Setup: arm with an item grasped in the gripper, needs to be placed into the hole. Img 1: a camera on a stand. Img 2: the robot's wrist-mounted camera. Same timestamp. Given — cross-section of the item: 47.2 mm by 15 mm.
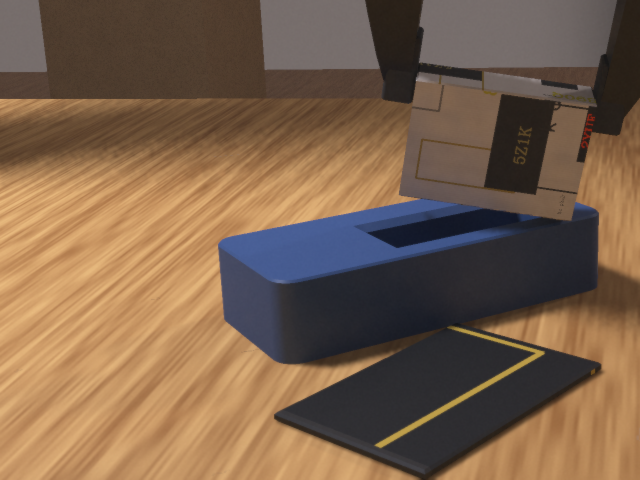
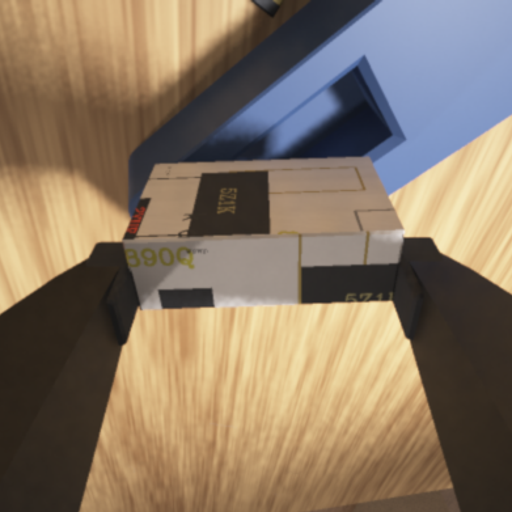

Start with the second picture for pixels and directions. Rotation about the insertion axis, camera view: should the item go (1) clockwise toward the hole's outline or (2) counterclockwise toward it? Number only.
2
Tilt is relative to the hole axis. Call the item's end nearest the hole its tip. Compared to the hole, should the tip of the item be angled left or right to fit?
Left.
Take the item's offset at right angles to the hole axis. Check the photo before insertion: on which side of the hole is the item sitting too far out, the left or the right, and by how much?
The left, 6 mm
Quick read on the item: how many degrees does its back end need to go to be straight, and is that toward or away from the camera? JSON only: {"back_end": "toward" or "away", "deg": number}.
{"back_end": "away", "deg": 11}
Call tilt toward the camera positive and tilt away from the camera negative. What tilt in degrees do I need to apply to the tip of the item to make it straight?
+11°
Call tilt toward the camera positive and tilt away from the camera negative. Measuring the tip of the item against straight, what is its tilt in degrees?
-11°
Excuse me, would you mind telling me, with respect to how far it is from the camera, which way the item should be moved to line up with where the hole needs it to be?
Farther from the camera
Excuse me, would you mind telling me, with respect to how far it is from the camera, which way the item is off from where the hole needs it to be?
Too near the camera
